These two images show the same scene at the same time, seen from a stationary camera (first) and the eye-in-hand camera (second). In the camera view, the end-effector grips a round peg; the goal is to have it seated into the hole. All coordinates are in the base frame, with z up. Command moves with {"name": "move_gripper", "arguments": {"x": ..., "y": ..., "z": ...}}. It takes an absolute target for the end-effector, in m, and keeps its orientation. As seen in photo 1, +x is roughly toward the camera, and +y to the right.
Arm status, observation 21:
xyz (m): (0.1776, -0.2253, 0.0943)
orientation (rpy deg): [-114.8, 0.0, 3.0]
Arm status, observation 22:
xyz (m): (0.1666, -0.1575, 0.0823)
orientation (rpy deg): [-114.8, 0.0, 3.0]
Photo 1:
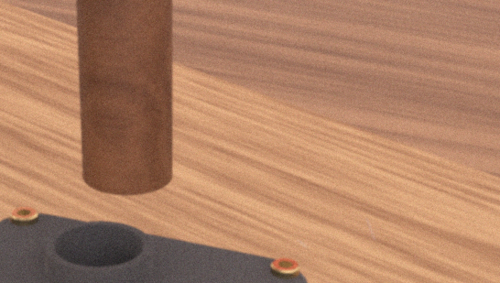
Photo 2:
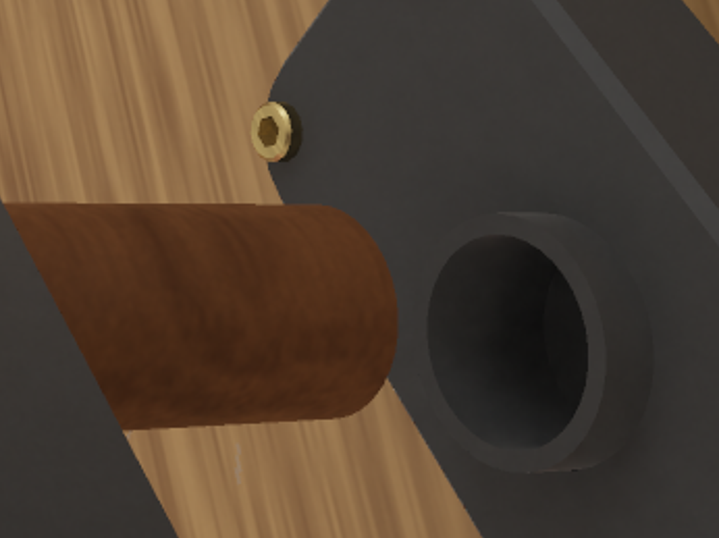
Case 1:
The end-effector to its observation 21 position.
{"name": "move_gripper", "arguments": {"x": 0.1776, "y": -0.2253, "z": 0.0943}}

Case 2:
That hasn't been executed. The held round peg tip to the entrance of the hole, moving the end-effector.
{"name": "move_gripper", "arguments": {"x": 0.1668, "y": -0.1627, "z": 0.0678}}

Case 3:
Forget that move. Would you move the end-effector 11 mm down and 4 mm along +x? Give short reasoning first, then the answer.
Now at (0.1666, -0.1575, 0.0823)
Move by (0.0040, 0.0000, -0.0110)
x: 0.1666 + 0.0040 = 0.1706
y: -0.1575 + 0.0000 = -0.1575
z: 0.0823 - 0.0110 = 0.0713
Final answer: {"name": "move_gripper", "arguments": {"x": 0.1706, "y": -0.1575, "z": 0.0713}}
